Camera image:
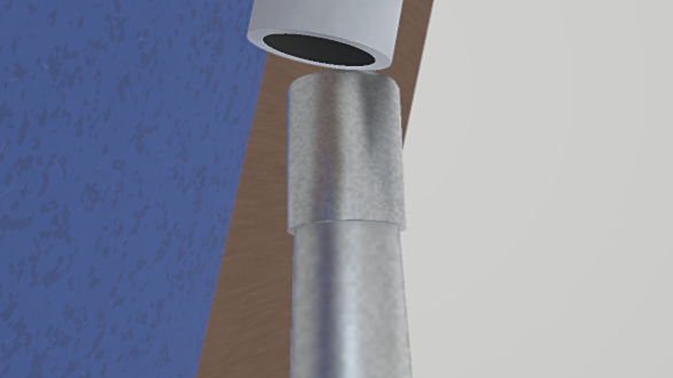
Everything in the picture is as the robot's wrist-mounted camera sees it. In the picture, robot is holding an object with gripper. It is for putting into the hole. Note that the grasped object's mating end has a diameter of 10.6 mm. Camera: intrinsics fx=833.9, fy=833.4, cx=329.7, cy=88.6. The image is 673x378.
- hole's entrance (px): x=319, y=50
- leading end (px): x=342, y=88
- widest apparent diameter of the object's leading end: 107 px
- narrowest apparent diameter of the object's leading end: 35 px
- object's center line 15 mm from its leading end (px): x=347, y=248
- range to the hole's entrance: 8.4 cm
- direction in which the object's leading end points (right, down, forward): [-0.02, -0.95, 0.32]
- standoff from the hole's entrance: 4.2 mm
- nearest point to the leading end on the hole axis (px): x=311, y=90
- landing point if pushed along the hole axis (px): x=350, y=45
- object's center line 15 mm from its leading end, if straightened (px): x=312, y=247

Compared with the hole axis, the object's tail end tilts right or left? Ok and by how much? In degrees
11 degrees right

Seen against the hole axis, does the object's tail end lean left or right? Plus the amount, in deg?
11 degrees right

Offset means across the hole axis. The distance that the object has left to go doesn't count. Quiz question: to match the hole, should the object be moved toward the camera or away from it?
Away from it

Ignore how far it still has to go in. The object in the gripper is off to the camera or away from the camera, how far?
To the camera, 4.9 mm.

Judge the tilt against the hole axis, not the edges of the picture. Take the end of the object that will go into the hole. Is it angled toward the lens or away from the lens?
Away from the lens

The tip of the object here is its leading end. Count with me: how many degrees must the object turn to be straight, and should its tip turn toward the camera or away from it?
9 degrees, toward the camera.
